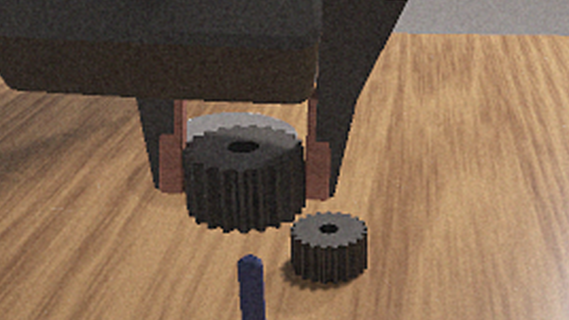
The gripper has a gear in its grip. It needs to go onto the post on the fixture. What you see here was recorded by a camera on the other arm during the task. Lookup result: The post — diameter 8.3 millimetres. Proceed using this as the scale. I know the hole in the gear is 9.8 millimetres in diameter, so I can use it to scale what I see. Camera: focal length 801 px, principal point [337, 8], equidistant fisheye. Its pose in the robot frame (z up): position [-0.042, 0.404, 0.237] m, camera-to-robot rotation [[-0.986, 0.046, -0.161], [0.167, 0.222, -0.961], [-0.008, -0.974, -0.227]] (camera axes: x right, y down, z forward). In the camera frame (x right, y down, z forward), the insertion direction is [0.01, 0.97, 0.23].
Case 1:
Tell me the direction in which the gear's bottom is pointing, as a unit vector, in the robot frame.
[0.00, 0.00, -1.00]
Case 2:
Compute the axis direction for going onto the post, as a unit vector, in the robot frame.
[0.00, 0.00, -1.00]
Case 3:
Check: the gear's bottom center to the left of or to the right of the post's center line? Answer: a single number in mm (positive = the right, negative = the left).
0
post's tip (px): [249, 258]
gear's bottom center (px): [246, 205]
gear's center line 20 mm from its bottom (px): [242, 146]
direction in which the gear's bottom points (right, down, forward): [0.01, 0.97, 0.23]
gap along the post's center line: 20 mm
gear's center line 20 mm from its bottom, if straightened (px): [242, 146]
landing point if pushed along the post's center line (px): [249, 259]
